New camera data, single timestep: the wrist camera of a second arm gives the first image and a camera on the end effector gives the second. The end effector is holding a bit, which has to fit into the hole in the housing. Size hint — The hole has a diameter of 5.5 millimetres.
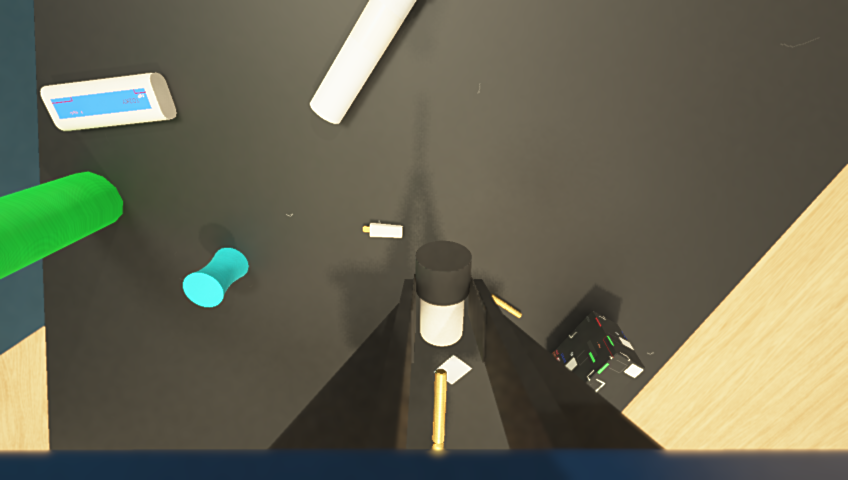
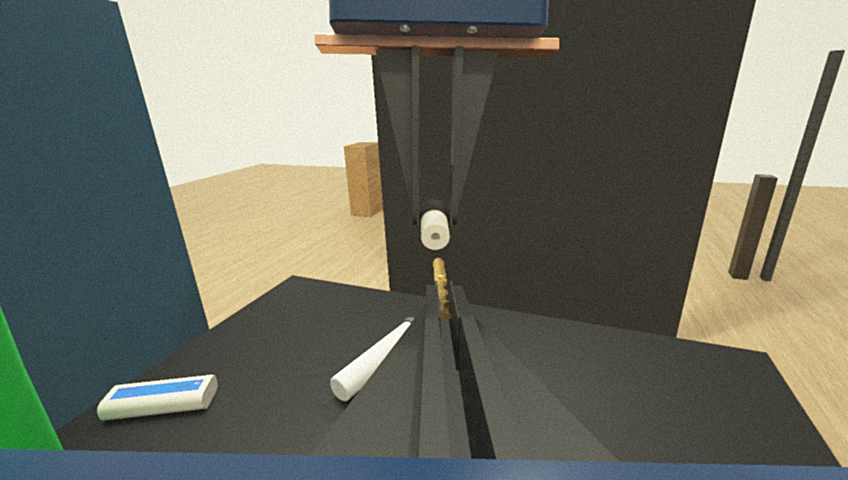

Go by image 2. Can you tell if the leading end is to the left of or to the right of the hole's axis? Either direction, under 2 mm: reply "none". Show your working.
Leading end at (438, 262), hole at (435, 237)
Gap along the axis ≈ 24.0 mm
Pushed straight in, it lands at (436, 239)
Its miss has a component of 0.6 px to the right
Scale that way ≈ 1.85 px/mm
Offset = 0.6 / 1.85 = 0.3 mm
=> none

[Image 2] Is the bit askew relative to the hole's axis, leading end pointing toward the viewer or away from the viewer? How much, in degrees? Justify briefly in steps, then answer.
Leading end at (438, 262)
50 mm back along its center line: (442, 294)
If it were straight, that would be at (444, 331)
The difference has a component of 33.4 px toward the viewer
At about 2.18 px/mm, that's 33.4 / 2.18 = 15.3 mm
Its back end leans asin(15.3 / 50) = 18° that way, so its leading end points away from the viewer
=> Away, 18°

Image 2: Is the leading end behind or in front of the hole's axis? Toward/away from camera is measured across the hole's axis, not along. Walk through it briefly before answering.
Image 2: leading end at (438, 262), hole at (435, 237)
Image 1: leading end at (441, 371), hole at (441, 330)
Let g be the gap along the axis, d the offset away from image 2's camera, and s the offset to the right in image 2
s ≈ 0.3 mm
In image 2 it looks 12.5 mm out along the axis: 0.46 g + 0.89 d = 12.5
In image 1 it looks 16.0 mm out along the axis: 0.71 g - 0.7 d + 0.04 s = 16.0
Solving: g = 24.1 mm, d = 1.6 mm
=> Behind
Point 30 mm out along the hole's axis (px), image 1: (439, 384)
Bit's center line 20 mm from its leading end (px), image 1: (439, 414)
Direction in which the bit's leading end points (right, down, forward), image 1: [0.03, -0.97, -0.24]
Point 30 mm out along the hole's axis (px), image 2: (437, 266)
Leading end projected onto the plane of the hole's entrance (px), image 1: (442, 326)

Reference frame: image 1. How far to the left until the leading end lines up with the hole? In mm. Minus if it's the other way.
0.4

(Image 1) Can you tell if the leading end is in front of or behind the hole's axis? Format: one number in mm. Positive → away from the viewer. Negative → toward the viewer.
1.7
